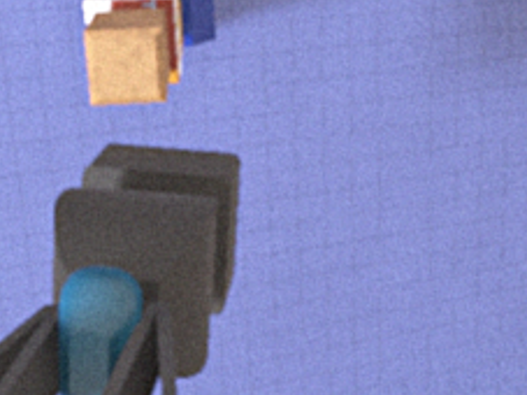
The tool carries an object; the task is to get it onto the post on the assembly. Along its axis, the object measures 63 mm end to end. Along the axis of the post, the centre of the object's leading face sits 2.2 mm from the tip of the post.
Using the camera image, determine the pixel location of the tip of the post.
[125, 68]

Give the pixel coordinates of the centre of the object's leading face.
[170, 212]

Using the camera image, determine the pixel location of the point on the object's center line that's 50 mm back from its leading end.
[110, 326]

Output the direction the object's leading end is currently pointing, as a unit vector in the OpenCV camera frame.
[0.02, -0.29, 0.96]

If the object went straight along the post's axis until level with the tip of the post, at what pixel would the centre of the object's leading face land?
[170, 208]

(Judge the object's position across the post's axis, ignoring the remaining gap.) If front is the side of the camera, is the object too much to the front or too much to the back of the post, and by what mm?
Too much to the back, 25 mm.

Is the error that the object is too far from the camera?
Yes

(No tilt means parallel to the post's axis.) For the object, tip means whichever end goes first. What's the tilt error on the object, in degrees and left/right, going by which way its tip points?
8.4° right

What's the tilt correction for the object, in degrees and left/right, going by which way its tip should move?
8.4° left

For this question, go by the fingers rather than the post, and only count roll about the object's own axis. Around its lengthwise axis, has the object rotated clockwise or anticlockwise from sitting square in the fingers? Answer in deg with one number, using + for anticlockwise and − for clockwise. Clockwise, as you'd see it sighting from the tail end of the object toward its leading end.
-5.7

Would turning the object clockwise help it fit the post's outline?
No.

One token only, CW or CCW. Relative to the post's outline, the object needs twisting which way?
CCW

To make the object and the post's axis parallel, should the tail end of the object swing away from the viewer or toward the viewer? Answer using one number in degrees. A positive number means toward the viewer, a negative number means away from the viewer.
-0.5
